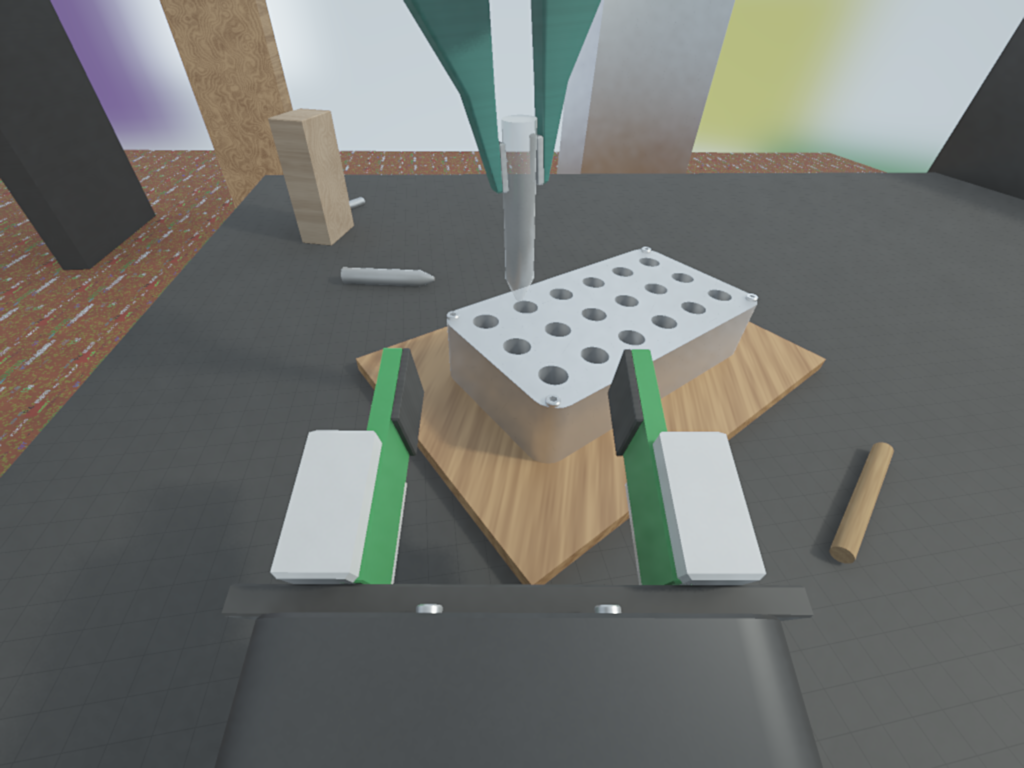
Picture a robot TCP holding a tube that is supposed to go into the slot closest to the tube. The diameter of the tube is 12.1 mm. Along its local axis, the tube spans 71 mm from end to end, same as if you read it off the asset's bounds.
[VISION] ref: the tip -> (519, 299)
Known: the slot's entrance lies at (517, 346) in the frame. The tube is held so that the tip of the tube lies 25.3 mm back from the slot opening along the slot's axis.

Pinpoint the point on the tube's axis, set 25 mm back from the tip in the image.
(519, 246)

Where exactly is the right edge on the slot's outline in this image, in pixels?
(531, 347)

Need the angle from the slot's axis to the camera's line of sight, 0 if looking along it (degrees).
54°

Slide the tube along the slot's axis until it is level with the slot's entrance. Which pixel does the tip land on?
(516, 345)

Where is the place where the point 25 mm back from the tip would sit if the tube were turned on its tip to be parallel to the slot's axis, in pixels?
(522, 245)

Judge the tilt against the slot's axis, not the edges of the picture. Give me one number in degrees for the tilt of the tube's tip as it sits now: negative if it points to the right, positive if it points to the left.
-3°

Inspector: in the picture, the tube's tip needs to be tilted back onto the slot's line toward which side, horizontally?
Left

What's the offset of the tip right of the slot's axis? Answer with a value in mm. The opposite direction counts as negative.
-0.2

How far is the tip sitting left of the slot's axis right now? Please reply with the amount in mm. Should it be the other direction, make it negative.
+0.2

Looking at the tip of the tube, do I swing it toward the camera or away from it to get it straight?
Toward

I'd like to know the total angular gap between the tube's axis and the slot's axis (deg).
4°
